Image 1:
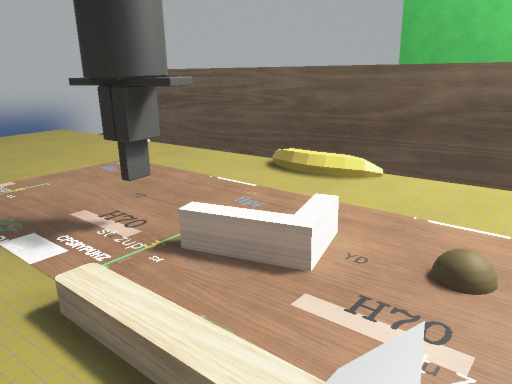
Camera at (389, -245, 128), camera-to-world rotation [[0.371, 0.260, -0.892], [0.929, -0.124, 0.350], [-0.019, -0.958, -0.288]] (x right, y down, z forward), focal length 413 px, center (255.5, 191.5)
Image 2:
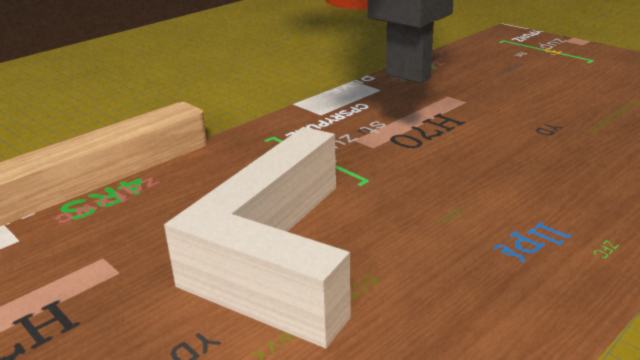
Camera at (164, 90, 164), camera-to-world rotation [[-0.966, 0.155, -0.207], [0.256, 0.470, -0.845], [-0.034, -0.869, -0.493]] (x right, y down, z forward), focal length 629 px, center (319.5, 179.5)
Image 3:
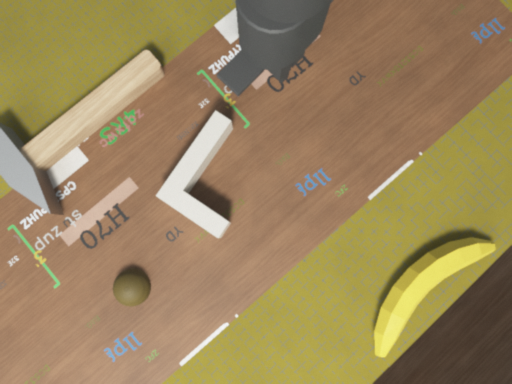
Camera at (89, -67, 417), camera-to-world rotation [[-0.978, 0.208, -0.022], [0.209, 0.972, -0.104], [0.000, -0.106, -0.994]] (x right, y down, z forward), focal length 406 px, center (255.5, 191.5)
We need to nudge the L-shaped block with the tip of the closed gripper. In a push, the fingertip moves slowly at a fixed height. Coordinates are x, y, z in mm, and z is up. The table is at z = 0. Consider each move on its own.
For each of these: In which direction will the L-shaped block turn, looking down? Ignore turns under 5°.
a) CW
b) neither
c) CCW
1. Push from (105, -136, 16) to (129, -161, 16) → c
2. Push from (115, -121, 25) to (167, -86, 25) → a
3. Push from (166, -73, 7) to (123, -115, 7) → c
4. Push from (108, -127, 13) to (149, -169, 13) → c
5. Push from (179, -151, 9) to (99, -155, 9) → a
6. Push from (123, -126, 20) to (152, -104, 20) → a
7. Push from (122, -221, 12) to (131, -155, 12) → a
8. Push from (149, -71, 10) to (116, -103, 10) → c
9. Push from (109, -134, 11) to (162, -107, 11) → a
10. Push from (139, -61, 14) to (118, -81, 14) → c
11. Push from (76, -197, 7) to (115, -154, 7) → b
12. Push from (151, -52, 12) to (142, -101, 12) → b
